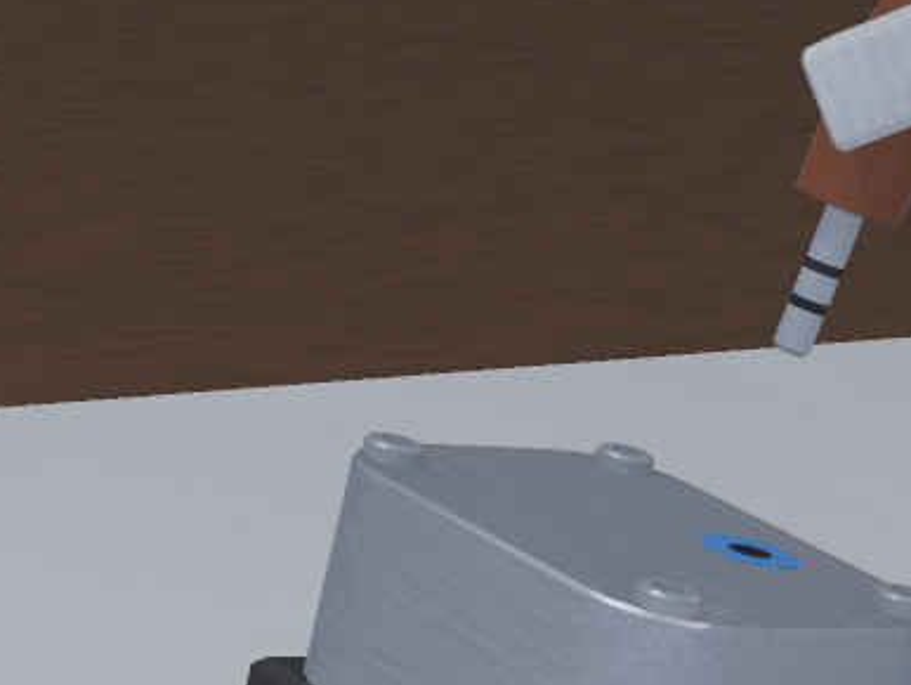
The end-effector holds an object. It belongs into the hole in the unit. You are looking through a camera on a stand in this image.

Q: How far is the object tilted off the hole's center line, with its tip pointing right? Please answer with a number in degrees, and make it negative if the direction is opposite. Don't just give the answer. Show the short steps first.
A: Tip at (789, 352)
20 mm back along its center line: (872, 142)
If it were straight, that would be at (845, 135)
The difference has a component of 28.2 px right
At about 11.36 px/mm, that's 28.2 / 11.36 = 2.5 mm
Its back end leans asin(2.5 / 20) = 7° that way, so its tip points left
Answer: -7
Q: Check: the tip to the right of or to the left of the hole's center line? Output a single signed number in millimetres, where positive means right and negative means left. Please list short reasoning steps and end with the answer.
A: Tip at (789, 352), hole at (750, 551)
Gap along the axis ≈ 18.5 mm
Pushed straight in, it lands at (738, 547)
Its miss has a component of 12.1 px left
Scale that way ≈ 11.04 px/mm
Offset = 12.1 / 11.04 = 1.1 mm
Answer: -1.1
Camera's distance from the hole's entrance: 38.1 cm
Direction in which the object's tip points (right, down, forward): [-0.35, 0.91, 0.23]
